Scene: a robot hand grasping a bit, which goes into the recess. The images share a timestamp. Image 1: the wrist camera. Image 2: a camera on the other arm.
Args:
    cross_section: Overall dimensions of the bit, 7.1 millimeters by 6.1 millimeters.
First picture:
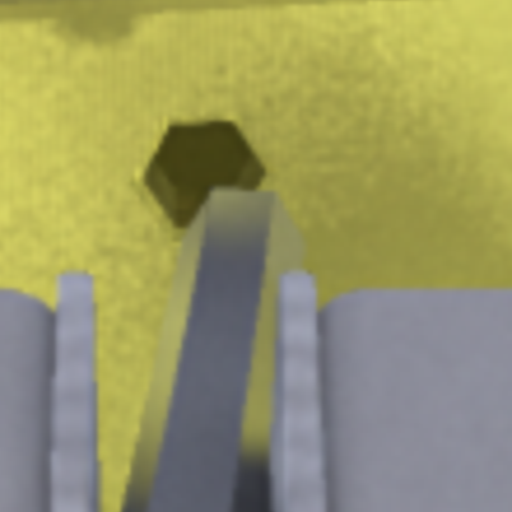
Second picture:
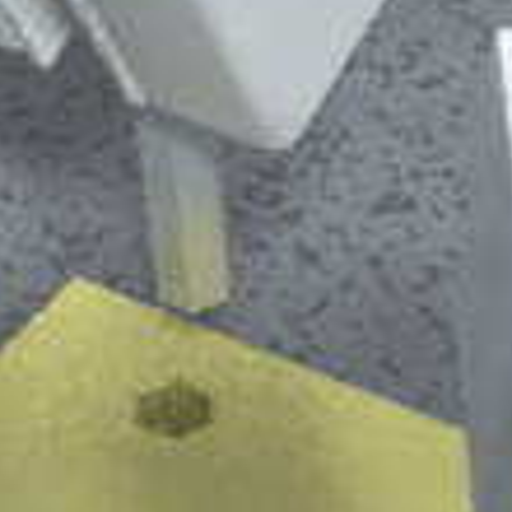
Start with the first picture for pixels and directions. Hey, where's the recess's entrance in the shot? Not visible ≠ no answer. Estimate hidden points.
(204, 178)
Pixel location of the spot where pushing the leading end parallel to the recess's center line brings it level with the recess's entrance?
(236, 162)
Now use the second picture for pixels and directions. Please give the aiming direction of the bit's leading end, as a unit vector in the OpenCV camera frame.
[0.10, 0.82, 0.56]
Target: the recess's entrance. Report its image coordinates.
(174, 405)
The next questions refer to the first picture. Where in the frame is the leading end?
(244, 237)
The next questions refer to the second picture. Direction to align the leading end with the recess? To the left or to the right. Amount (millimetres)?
left, 2 mm
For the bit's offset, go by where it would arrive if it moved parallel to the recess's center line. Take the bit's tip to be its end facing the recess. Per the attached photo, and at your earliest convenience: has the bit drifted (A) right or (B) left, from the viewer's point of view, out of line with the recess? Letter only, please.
A
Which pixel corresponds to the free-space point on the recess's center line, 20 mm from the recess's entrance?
(169, 235)
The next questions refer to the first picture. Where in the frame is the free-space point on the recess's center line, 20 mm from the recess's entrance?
(211, 293)
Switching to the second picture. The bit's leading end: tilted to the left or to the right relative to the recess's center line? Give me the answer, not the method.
right
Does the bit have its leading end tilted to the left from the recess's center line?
no
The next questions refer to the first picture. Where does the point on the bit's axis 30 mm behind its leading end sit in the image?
(207, 458)
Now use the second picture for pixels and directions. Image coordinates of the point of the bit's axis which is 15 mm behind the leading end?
(179, 152)
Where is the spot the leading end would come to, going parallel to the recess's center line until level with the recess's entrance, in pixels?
(198, 407)
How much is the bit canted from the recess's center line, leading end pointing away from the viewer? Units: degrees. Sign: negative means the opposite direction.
-3
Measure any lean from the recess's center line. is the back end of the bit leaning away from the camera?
yes
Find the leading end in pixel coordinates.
(195, 292)
